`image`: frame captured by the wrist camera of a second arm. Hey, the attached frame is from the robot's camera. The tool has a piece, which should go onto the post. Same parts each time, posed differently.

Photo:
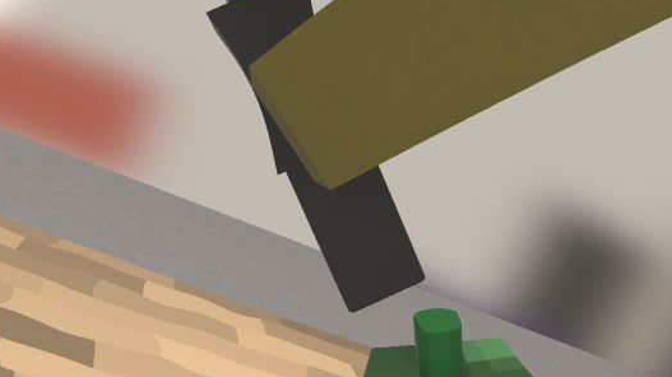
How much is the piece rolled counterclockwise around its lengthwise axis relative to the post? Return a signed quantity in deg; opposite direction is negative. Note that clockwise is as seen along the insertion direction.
8.8
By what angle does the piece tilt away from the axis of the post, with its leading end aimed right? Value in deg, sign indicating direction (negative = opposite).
18.3
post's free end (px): (436, 319)
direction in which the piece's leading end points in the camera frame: [0.39, 0.89, 0.21]

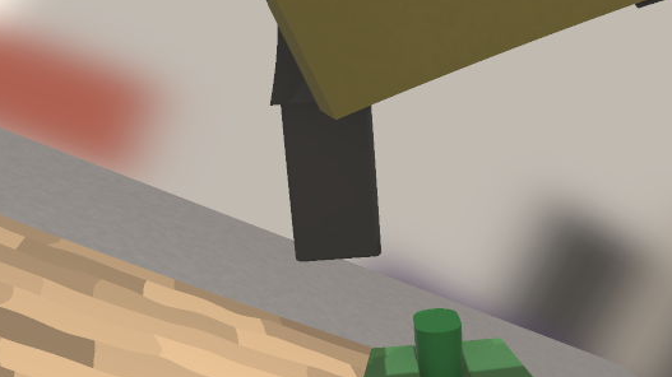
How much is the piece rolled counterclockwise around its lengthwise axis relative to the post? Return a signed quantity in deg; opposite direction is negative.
1.3
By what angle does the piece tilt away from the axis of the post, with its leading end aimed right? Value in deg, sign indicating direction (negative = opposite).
-0.7
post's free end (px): (436, 319)
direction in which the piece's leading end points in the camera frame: [0.07, 0.95, 0.30]

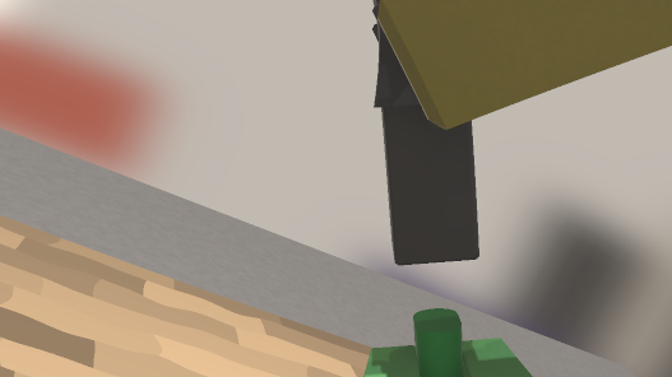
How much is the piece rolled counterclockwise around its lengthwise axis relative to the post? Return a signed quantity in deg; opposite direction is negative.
0.0
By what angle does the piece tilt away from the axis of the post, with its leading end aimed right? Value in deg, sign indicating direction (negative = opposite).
0.0
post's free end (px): (436, 319)
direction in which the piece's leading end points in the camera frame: [0.08, 0.97, 0.21]

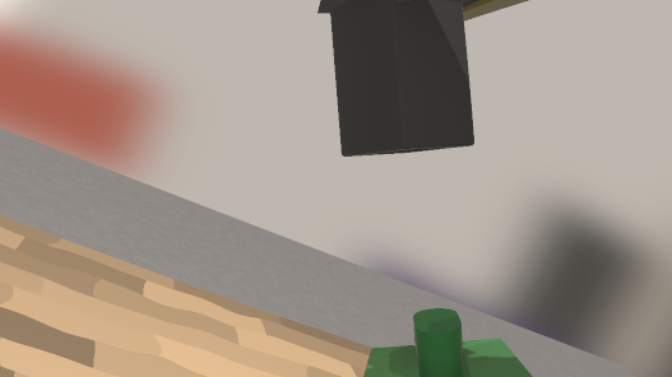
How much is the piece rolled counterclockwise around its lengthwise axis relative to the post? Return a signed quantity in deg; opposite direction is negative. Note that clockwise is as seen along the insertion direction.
31.2
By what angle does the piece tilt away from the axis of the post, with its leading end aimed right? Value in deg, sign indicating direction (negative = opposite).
0.2
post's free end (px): (436, 319)
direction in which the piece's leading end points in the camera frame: [0.08, 0.99, 0.12]

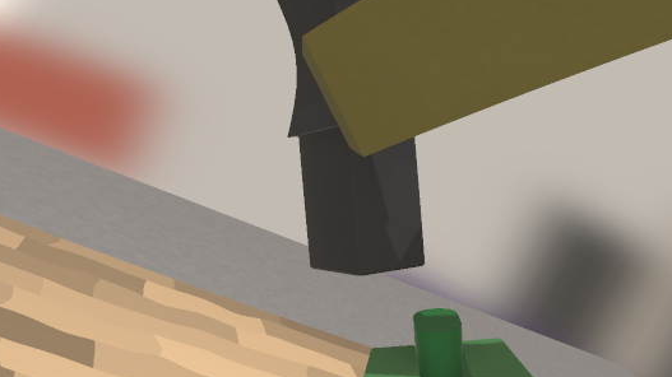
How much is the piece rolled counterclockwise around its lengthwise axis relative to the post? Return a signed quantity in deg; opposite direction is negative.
31.2
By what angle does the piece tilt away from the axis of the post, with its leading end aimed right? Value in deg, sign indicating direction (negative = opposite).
0.4
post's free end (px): (436, 319)
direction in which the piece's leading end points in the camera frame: [0.09, 0.99, 0.11]

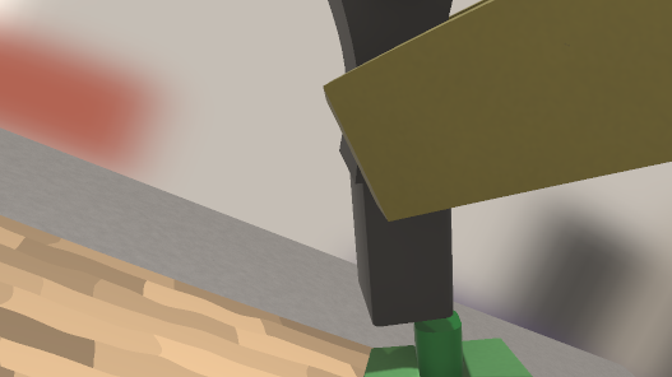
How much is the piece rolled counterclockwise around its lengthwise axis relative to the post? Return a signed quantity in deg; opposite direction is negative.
7.9
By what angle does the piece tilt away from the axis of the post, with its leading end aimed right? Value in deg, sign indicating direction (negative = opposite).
-1.2
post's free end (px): (436, 319)
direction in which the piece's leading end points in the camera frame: [0.07, 0.92, 0.38]

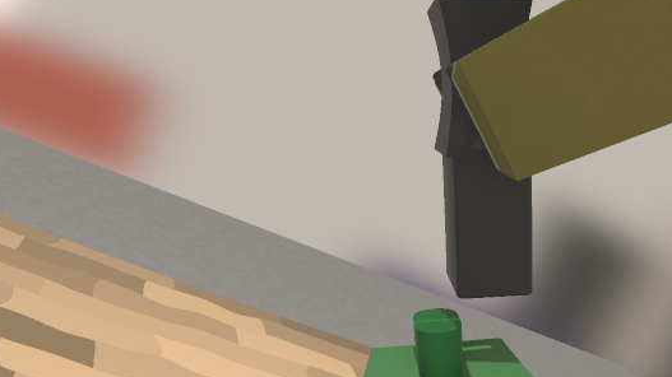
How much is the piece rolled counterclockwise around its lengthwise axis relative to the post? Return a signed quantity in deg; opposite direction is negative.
0.0
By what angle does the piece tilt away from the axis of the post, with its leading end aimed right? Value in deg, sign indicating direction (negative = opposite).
-1.4
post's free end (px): (436, 319)
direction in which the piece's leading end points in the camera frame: [0.06, 0.98, 0.21]

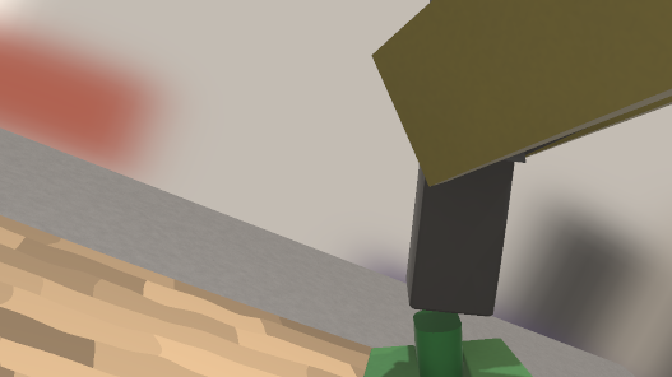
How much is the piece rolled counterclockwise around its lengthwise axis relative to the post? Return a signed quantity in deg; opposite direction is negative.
-1.0
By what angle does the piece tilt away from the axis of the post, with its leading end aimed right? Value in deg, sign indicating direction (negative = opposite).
-10.4
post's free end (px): (436, 319)
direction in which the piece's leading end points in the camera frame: [-0.10, 0.97, 0.22]
